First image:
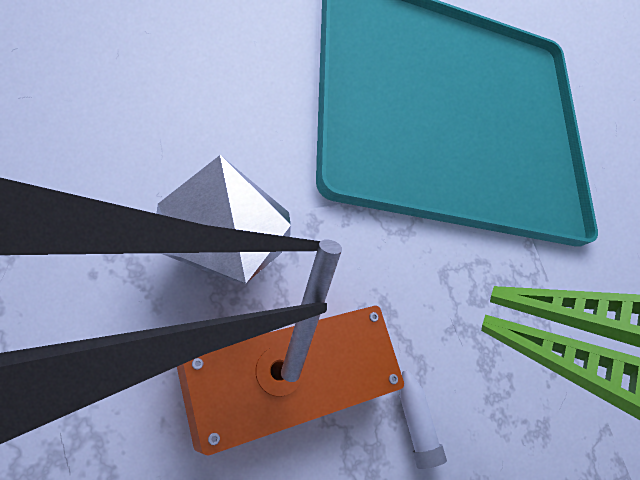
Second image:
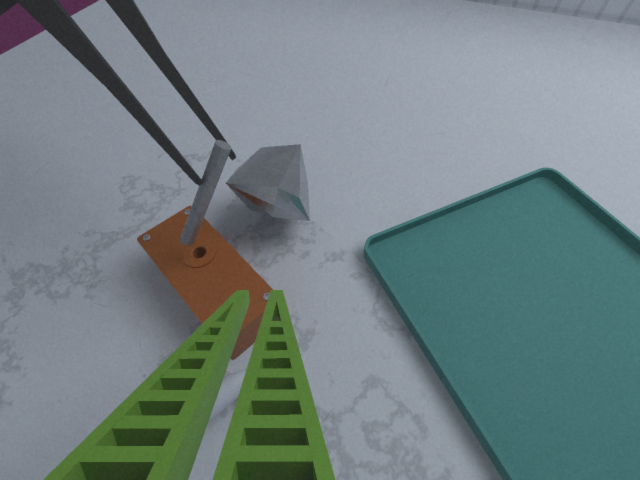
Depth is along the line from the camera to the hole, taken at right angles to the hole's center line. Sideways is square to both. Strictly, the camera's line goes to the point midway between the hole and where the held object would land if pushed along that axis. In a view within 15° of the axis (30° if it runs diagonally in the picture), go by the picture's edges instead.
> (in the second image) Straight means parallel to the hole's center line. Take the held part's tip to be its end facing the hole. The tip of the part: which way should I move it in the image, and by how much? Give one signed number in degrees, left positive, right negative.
-34°
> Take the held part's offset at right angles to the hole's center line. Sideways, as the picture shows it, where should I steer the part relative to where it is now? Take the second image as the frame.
Further right
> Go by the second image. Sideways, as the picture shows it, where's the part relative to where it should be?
Too far left
